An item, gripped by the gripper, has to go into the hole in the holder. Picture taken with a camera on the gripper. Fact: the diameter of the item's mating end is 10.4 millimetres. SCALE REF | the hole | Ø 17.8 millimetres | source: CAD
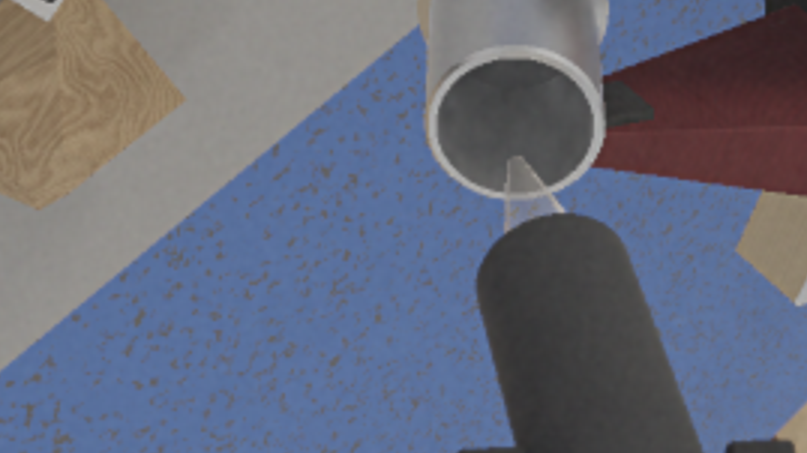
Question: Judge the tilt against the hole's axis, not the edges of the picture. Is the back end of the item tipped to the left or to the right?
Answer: right
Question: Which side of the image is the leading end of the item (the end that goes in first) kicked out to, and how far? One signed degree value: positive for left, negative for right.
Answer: 10°
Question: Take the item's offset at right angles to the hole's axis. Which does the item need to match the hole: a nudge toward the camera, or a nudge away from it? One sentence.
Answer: It needs a nudge toward the camera.
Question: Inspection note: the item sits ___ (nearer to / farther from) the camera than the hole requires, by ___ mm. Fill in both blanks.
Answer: Farther from, 3.1 mm
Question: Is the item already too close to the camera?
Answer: No
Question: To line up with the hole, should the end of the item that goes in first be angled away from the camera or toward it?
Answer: toward
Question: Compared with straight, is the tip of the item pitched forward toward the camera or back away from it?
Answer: The tip is pitched back away from the camera.
